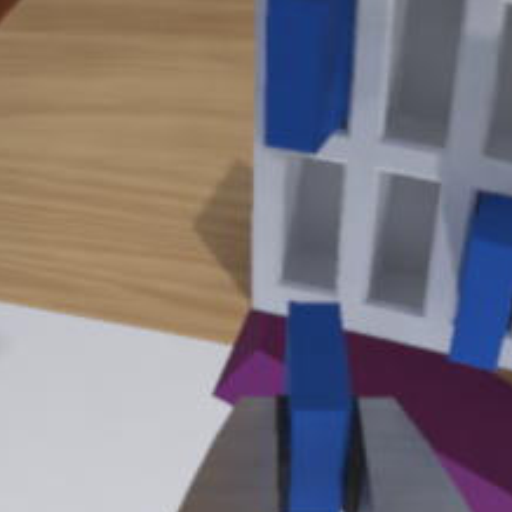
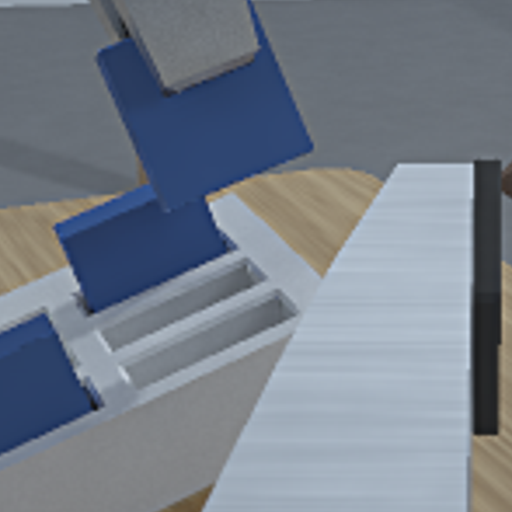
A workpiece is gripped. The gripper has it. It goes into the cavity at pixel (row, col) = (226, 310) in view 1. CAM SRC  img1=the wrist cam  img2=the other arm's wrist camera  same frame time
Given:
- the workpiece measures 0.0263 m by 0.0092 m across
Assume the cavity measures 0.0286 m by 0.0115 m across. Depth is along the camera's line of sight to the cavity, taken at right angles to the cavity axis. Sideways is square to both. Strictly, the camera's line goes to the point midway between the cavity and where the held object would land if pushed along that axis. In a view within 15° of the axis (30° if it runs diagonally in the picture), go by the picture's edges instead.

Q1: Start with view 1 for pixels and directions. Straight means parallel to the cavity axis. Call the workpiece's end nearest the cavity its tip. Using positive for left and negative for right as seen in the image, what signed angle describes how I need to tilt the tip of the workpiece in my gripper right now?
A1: -19.1°
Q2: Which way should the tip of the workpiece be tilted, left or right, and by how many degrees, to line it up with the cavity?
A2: Right, 19.1 degrees
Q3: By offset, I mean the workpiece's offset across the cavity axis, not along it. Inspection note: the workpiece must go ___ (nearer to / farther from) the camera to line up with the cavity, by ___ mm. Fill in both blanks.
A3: Nearer to, 11.7 mm
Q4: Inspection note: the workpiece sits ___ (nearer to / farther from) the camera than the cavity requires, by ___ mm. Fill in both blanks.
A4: Farther from, 11.7 mm
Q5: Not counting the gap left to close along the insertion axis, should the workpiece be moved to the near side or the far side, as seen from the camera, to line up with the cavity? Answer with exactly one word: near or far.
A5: near
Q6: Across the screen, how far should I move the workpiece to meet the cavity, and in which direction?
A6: 12.9 mm to the left
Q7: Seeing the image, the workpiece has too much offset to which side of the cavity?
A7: The right
